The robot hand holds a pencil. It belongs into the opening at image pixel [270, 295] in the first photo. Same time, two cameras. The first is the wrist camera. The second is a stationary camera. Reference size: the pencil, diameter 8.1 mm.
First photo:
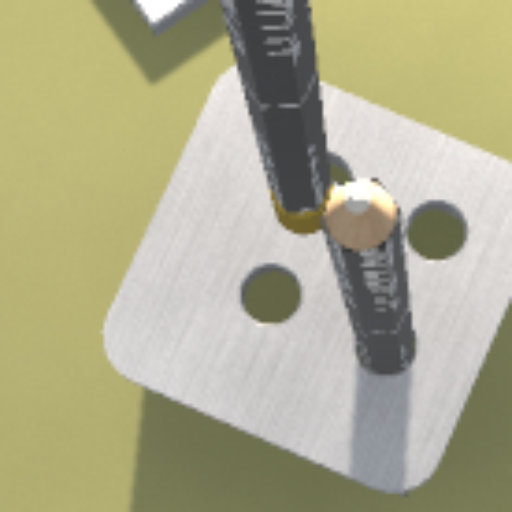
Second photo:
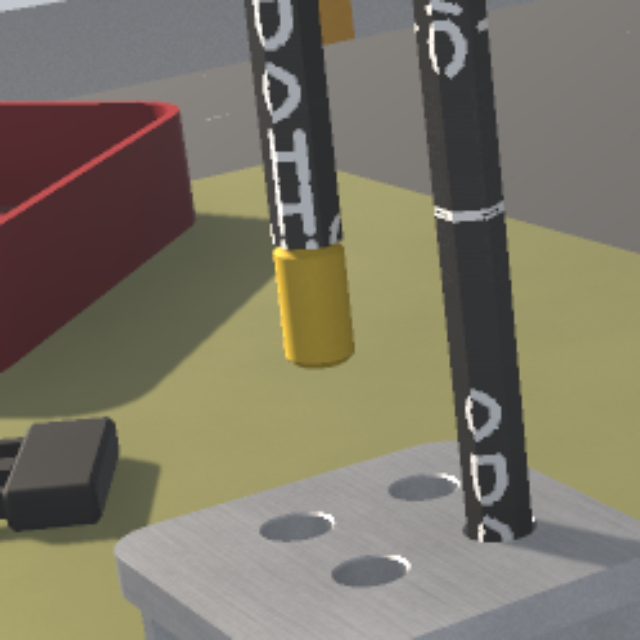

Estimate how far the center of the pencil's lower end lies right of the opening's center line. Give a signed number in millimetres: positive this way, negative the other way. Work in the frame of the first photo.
6.2
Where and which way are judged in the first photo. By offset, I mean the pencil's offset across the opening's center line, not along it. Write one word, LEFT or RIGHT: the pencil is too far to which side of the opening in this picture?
RIGHT
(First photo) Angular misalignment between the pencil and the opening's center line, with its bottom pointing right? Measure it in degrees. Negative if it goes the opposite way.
-1
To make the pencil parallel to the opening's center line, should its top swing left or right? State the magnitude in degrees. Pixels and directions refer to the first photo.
left, 1 deg
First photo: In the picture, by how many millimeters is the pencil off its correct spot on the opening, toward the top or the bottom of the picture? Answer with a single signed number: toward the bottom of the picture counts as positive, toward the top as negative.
-8.6 mm
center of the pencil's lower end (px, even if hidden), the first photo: (304, 206)
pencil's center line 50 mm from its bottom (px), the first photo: (288, 124)
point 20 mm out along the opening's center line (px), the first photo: (259, 273)
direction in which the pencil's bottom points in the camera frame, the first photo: [0.00, 0.17, 0.98]
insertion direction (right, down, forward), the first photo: [0.02, 0.17, 0.98]
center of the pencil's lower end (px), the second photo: (321, 360)
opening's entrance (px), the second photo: (370, 570)
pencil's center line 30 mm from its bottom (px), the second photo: (293, 109)
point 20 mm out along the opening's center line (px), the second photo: (351, 413)
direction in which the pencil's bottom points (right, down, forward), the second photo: [0.02, 0.93, 0.38]
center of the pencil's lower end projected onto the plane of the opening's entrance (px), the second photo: (344, 539)
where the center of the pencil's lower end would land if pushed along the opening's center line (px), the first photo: (314, 236)
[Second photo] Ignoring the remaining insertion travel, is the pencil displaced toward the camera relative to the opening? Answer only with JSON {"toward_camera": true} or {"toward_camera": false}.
{"toward_camera": false}
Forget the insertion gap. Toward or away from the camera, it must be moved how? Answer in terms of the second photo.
Toward the camera
